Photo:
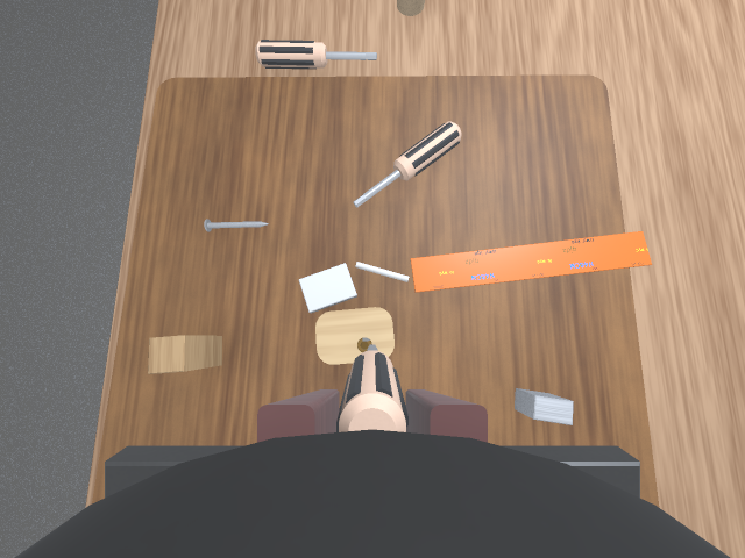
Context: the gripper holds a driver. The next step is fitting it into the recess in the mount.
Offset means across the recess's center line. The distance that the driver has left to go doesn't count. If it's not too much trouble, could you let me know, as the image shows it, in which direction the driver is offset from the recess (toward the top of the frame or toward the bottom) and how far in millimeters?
Toward the bottom of the frame, 1 mm

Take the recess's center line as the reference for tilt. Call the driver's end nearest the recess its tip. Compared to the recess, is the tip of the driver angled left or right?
Left.

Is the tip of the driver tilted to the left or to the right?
The tip is tilted to the left.

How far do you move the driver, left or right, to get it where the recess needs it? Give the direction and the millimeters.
7 mm left

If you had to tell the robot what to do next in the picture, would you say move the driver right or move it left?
I'd say move it left.

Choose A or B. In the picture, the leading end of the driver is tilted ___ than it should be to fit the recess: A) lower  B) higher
B
